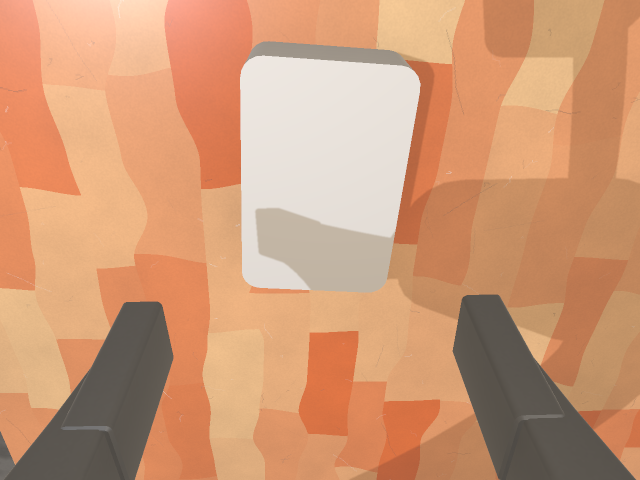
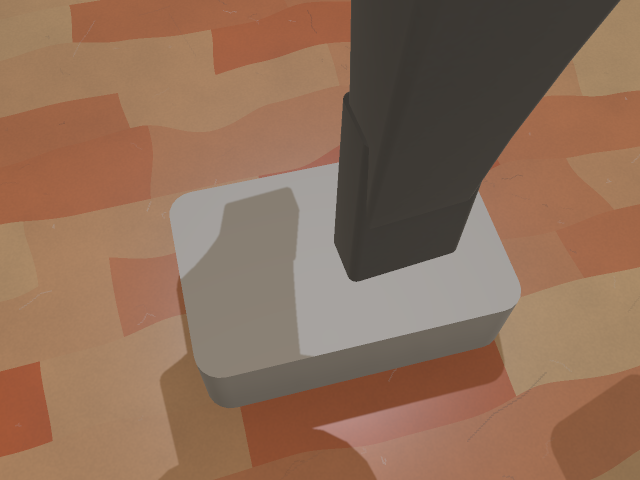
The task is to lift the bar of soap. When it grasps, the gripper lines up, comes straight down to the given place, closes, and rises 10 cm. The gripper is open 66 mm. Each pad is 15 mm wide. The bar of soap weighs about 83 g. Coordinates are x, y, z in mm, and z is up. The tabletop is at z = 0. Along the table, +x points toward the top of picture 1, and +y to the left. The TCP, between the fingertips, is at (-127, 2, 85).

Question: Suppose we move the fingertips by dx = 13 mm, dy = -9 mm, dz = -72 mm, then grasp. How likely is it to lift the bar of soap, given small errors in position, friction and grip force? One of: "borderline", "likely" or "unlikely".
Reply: borderline

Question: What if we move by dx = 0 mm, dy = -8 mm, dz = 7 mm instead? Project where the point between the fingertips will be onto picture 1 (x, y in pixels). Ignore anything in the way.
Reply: (350, 348)

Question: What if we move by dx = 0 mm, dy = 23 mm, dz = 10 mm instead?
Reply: (206, 360)

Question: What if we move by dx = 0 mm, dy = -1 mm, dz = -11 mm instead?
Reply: (317, 298)

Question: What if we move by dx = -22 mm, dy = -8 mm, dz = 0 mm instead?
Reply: (347, 395)
